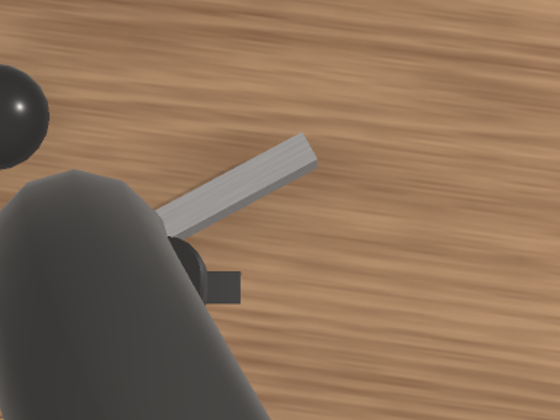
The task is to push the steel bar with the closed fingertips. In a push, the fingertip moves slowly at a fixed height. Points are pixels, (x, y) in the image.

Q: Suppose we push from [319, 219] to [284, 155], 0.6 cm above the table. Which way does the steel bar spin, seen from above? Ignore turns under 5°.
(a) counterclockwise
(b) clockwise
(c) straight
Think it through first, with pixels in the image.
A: In the image, it goes mostly up.
The center of mass is at [224, 195].
The push's line passes right of the center of mass.
Pushing up, right of the center of mass, turns it counterclockwise.
Answer: a
